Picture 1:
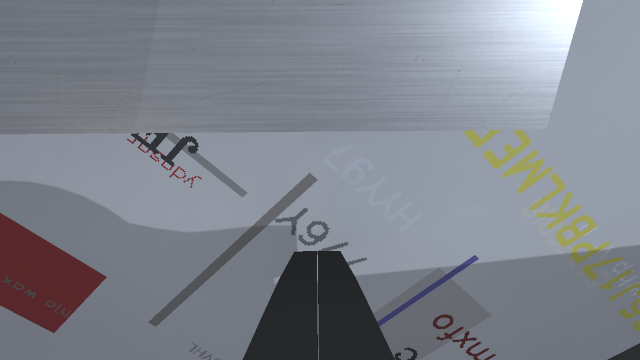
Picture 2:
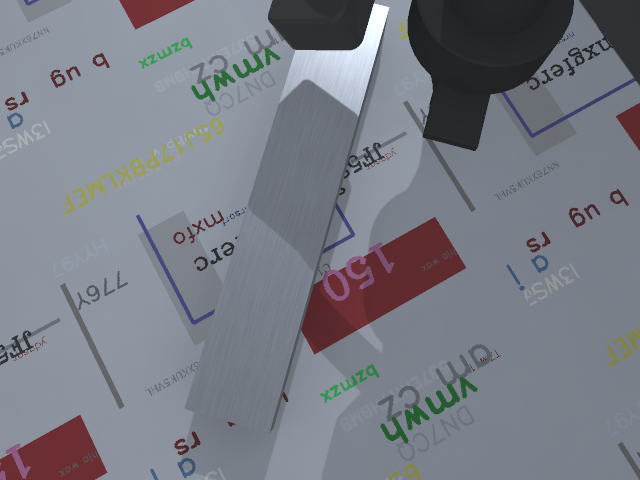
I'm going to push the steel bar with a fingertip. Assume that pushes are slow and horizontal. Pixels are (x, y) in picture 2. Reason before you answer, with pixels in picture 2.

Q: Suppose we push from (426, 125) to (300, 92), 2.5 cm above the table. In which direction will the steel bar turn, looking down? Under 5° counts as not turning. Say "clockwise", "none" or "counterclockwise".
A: Center of mass: (294, 202)
Looking along the push, its line passes 5.7 cm right of the center of mass.
Pushing on the right turns it counterclockwise.
Answer: counterclockwise
